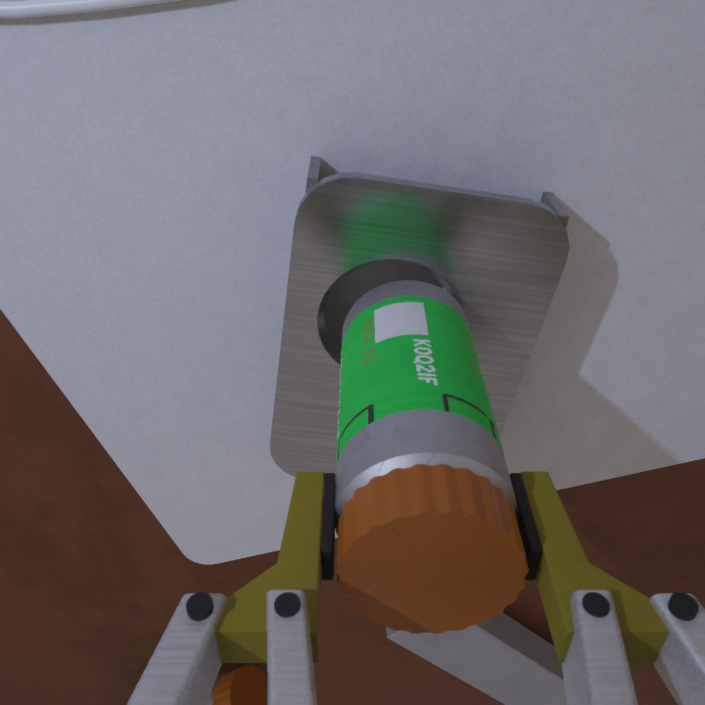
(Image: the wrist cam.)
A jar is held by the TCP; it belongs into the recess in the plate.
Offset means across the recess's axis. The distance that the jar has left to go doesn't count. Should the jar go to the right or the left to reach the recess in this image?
The left
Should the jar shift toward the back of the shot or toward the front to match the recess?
Toward the front
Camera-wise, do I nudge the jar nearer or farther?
nearer
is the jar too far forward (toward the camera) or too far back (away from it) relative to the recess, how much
too far back, 3 mm
